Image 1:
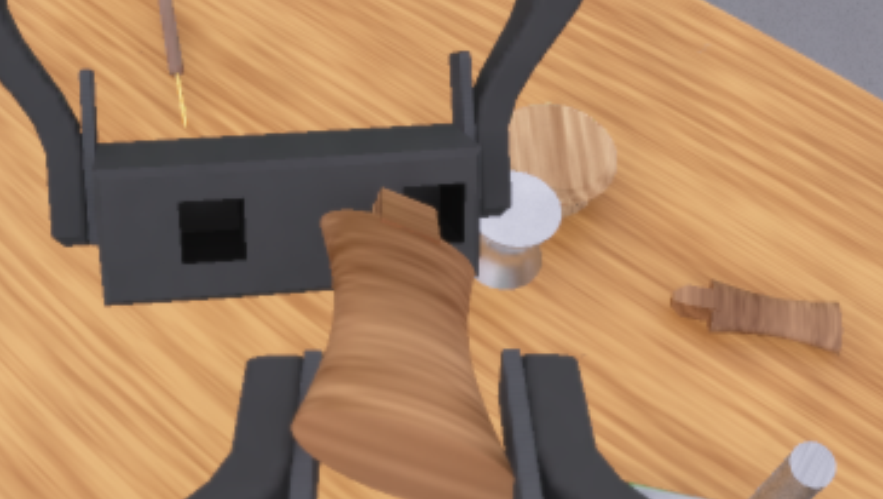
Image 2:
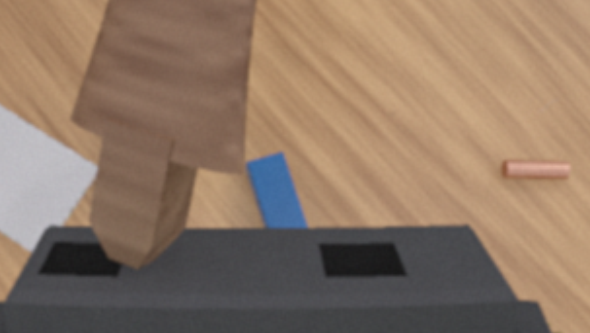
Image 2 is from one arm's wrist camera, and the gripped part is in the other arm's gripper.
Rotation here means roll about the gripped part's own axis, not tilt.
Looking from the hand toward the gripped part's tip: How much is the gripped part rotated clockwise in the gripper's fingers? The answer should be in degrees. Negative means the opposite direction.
23.4
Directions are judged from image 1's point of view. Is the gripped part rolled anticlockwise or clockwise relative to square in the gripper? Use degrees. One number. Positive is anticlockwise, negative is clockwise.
-23.4
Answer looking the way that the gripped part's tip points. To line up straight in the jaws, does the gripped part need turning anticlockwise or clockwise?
Anticlockwise
